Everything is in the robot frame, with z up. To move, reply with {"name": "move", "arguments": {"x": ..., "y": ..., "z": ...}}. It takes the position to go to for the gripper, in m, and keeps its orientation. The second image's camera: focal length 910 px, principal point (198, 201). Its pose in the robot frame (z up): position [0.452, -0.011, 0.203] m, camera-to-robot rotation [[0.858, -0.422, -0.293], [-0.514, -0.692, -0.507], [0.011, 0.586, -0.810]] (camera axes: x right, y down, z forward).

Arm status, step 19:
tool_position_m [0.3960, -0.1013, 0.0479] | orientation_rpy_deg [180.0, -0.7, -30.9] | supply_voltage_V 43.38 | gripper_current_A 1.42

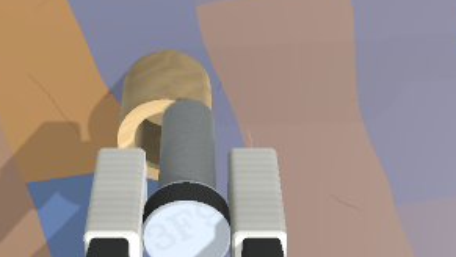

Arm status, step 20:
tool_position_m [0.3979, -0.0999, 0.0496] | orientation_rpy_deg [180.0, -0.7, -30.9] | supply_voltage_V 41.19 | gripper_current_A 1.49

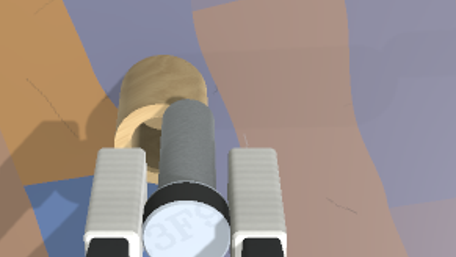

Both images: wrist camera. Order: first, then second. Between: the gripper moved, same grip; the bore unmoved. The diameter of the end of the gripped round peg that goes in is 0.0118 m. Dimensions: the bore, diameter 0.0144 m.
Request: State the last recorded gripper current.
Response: 1.49 A
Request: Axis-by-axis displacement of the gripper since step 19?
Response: [0.0019, 0.0014, 0.0017]
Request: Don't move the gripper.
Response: {"name": "move", "arguments": {"x": 0.3979, "y": -0.0999, "z": 0.0496}}
